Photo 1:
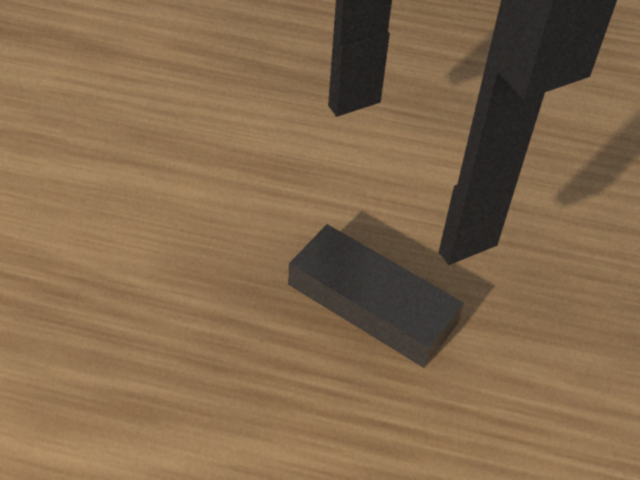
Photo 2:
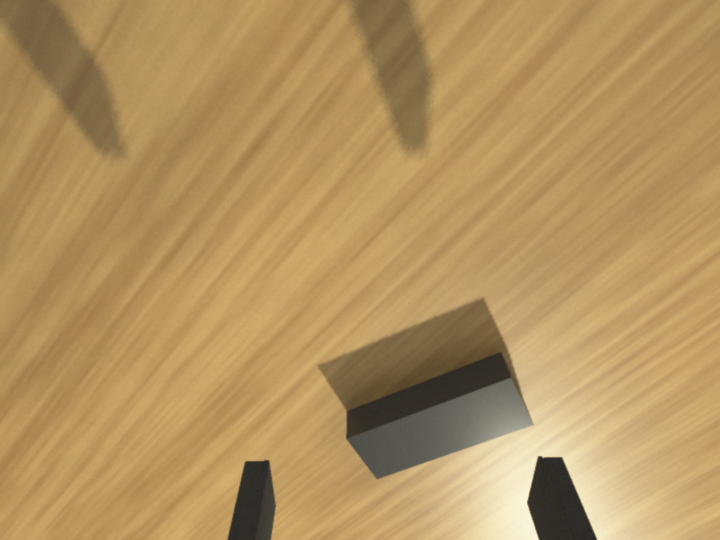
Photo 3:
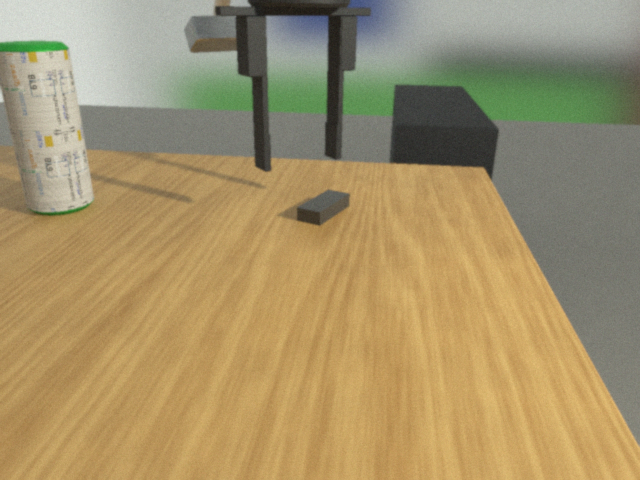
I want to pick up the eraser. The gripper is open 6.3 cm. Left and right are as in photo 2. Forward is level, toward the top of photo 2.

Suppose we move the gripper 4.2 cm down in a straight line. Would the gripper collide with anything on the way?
Yes.
